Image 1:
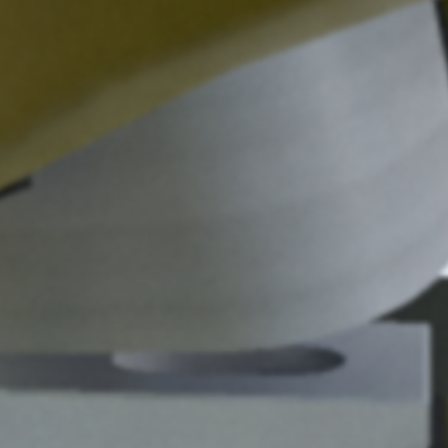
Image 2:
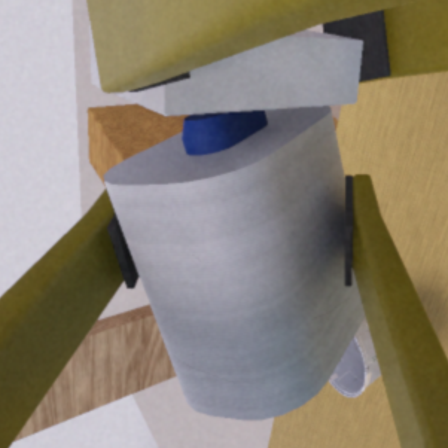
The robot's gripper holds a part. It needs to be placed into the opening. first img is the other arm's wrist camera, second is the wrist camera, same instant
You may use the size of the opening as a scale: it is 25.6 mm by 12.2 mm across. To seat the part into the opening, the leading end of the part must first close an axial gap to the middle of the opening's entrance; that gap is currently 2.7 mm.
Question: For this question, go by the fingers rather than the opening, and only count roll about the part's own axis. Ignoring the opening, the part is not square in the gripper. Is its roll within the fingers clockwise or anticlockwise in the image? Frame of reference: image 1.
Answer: Anticlockwise

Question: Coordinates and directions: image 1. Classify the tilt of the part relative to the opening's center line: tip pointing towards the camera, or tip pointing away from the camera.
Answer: Away

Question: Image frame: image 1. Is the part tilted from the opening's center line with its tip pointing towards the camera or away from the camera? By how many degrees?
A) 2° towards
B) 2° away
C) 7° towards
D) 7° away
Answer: D

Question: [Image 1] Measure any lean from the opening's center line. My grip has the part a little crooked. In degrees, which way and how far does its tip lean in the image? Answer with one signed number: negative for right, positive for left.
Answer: -15°

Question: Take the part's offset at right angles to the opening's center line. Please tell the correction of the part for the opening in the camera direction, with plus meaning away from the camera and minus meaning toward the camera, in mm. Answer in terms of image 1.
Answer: -2 mm

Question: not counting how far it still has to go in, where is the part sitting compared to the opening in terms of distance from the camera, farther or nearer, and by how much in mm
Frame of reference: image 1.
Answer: farther, 2 mm

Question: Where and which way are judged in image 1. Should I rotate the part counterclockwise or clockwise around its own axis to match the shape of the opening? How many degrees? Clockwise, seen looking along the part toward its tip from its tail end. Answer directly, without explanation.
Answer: 23° counterclockwise

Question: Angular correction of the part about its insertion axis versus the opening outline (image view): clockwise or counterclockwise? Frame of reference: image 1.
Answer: counterclockwise
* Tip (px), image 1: (230, 329)
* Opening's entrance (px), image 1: (230, 358)
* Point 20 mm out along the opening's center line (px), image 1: (227, 177)
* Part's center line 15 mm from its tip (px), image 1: (192, 204)
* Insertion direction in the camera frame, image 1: [-0.05, 0.96, 0.29]
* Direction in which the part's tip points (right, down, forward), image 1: [0.18, 0.88, 0.45]
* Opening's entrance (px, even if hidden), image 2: (225, 97)
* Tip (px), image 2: (221, 107)
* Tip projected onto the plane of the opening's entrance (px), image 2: (221, 95)
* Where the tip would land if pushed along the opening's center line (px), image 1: (231, 352)

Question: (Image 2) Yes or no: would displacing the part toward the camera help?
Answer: Yes
